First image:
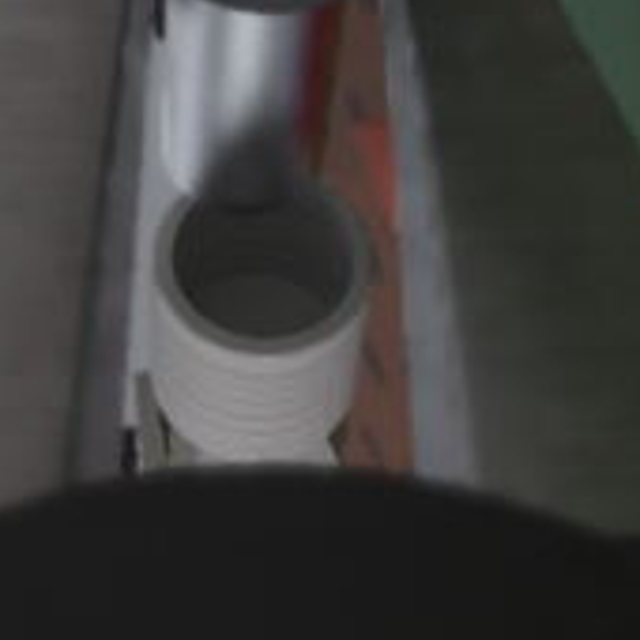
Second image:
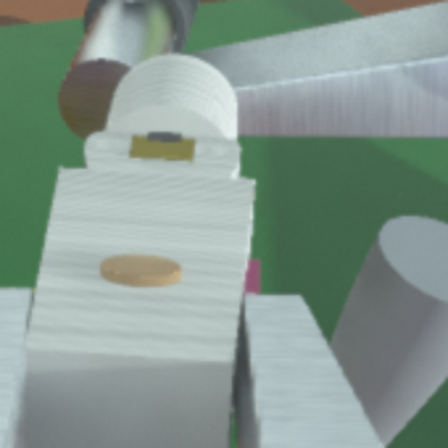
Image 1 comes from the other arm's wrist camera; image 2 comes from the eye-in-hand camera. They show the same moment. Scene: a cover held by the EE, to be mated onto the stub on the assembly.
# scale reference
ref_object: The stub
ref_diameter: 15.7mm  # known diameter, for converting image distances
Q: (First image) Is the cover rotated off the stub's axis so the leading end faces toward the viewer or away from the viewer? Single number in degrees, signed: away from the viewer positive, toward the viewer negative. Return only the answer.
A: 3.2
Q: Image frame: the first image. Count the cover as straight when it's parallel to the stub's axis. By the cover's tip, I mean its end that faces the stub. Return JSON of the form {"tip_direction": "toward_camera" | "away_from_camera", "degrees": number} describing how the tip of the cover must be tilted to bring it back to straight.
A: {"tip_direction": "toward_camera", "degrees": 3.2}
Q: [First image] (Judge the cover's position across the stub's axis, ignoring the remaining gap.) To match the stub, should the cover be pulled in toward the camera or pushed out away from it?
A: Pushed out
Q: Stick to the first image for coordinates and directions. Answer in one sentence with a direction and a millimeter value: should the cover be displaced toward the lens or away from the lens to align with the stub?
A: It should be displaced 11.3 mm away from the lens.
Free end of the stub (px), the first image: (243, 143)
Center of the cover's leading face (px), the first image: (263, 255)
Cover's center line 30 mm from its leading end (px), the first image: (248, 413)
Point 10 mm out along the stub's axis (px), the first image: (237, 196)
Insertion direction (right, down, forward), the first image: [0.06, -0.66, -0.75]
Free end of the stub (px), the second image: (104, 103)
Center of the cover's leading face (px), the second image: (174, 112)
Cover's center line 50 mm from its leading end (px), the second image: (150, 268)
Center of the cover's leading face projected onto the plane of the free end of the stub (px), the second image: (175, 110)
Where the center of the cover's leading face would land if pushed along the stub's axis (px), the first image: (263, 252)
